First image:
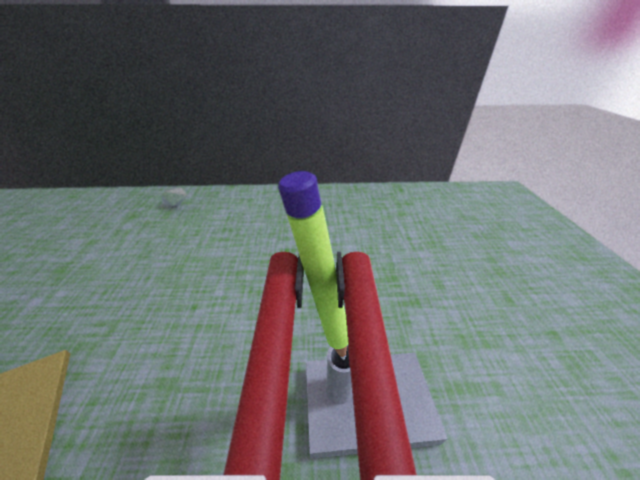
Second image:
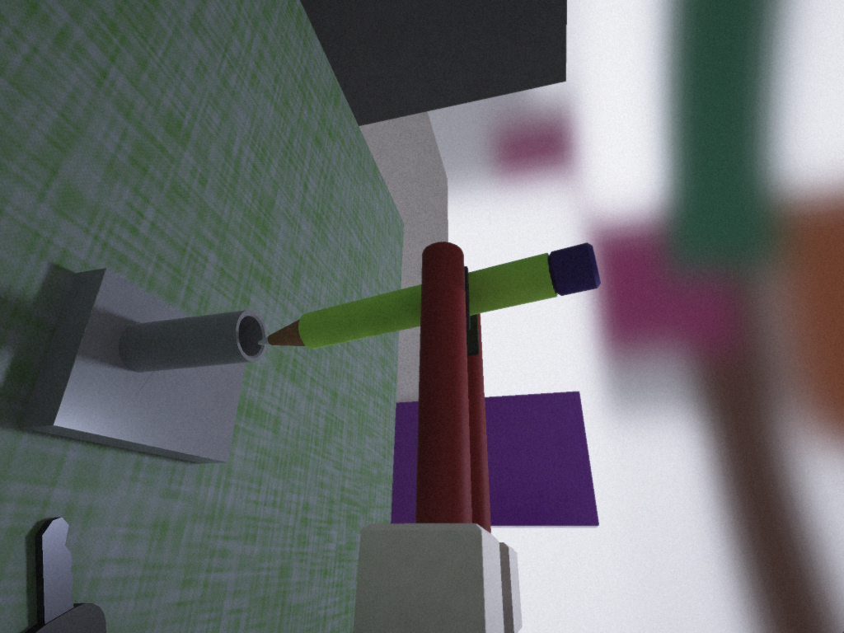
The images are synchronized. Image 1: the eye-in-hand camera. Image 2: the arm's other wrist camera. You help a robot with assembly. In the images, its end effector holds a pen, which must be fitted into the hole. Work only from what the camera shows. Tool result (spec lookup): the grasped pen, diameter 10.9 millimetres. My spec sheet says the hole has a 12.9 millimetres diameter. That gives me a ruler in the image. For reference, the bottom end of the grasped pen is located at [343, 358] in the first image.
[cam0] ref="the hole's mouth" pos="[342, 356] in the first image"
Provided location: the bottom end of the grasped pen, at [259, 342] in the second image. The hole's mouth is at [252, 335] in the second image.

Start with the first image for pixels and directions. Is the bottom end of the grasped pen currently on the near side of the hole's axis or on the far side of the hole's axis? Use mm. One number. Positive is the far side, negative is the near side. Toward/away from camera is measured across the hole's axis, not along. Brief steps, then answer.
The first image: leading end at [343, 358], hole at [342, 356]
The second image: leading end at [259, 342], hole at [252, 335]
Let g be the gap along the axis, d the offset away from the first image's camera, and s the offset to the right in the first image
s ≈ 0.6 mm
In the first image it looks -1.1 mm out along the axis: 0.45 g + 0.89 d = -1.1
In the second image it looks 1.7 mm out along the axis: 0.83 g + 0.36 d + 0.42 s = 1.7
Solving: g = 2.9 mm, d = -2.7 mm
Answer: -2.7
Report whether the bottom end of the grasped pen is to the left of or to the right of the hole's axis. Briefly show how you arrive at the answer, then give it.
Leading end at [343, 358], hole at [342, 356]
Gap along the axis ≈ 2.9 mm
Pushed straight in, it lands at [343, 361]
Its miss has a component of 1.2 px right
Scale that way ≈ 1.94 px/mm
Offset = 1.2 / 1.94 = 0.6 mm
Answer: Right
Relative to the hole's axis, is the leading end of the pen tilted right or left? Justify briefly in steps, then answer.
Leading end at [343, 358]
50 mm back along its center line: [327, 296]
If it were straight, that would be at [351, 296]
The difference has a component of 23.6 px left
At about 2.57 px/mm, that's 23.6 / 2.57 = 9.2 mm
Its back end leans asin(9.2 / 50) = 11° that way, so its leading end points right
Answer: Right
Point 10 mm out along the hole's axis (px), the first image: [344, 346]
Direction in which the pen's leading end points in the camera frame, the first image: [0.19, 0.77, 0.62]
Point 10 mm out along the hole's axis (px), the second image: [280, 332]
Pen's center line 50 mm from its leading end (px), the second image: [400, 310]
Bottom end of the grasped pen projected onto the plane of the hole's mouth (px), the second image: [250, 343]
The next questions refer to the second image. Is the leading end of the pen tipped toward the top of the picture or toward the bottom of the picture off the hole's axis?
Down
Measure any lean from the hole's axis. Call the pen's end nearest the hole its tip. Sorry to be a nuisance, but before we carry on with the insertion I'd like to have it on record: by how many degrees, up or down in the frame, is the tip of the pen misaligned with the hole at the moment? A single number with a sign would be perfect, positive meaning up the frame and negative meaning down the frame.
-6°
